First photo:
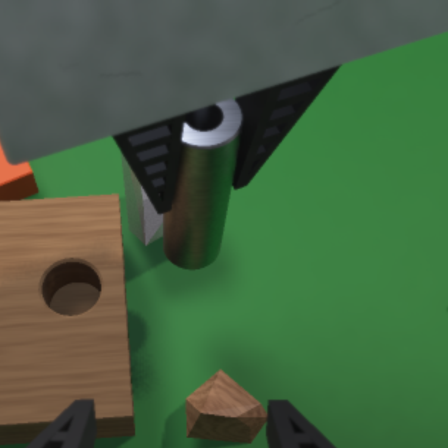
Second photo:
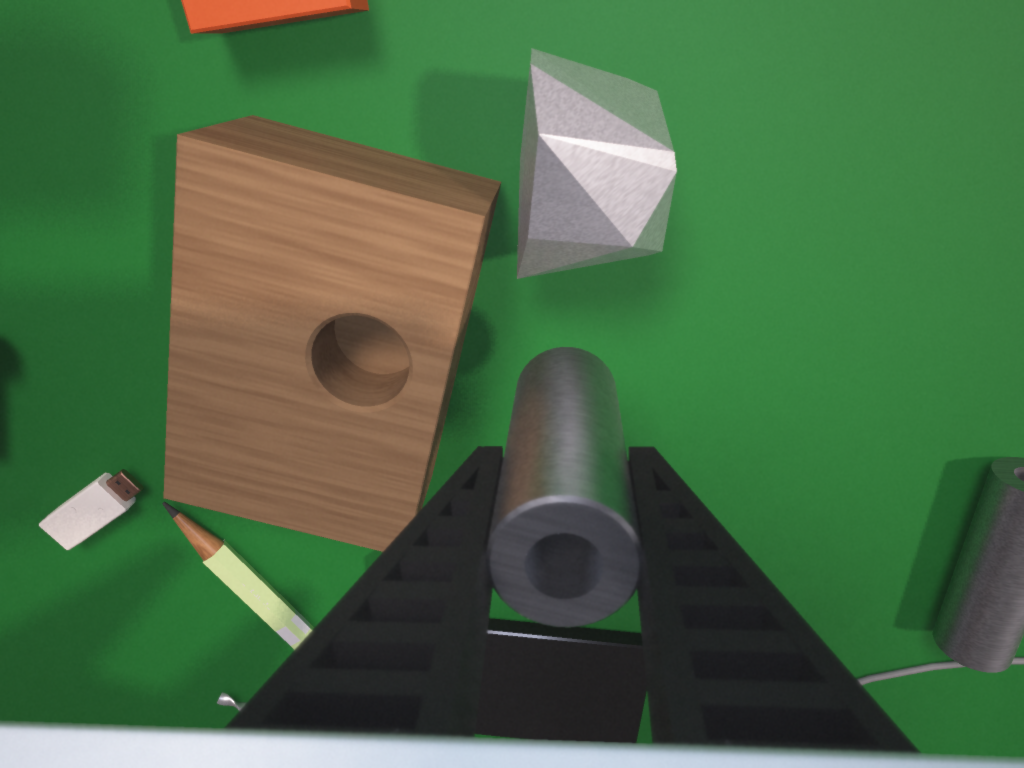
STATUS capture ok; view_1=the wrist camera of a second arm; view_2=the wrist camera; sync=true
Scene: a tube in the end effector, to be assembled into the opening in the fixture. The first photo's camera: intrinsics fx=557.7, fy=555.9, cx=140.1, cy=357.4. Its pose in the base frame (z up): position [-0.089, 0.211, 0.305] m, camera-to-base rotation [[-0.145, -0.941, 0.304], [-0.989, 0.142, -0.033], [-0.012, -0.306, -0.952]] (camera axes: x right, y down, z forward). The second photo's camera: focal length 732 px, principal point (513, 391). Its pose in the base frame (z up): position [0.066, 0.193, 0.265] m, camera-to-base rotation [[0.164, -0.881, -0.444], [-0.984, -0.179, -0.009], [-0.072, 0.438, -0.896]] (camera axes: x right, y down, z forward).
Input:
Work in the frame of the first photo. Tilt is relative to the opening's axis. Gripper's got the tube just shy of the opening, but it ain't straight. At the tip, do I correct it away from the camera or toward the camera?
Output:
Away

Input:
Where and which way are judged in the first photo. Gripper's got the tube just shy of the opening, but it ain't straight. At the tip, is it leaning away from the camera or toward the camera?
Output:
Toward

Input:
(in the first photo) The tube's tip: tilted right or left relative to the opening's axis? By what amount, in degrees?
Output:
right, 1°

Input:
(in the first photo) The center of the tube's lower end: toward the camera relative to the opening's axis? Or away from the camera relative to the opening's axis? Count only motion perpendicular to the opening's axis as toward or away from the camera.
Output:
away

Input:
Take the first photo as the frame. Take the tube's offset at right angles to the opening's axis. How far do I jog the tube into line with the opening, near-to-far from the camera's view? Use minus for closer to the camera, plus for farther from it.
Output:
-9.2 mm

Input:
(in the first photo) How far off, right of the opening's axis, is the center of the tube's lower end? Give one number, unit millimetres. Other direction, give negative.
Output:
42.3
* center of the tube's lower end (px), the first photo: (191, 244)
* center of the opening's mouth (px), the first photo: (71, 287)
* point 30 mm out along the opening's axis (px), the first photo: (57, 244)
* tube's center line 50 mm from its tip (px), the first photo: (201, 136)
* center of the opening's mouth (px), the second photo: (359, 364)
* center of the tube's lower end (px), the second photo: (565, 394)
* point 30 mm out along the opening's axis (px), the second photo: (313, 434)
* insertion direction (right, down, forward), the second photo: [0.07, -0.44, 0.90]
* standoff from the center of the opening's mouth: 8.1 mm
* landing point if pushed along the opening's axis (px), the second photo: (566, 377)
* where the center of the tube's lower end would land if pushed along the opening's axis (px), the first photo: (189, 256)
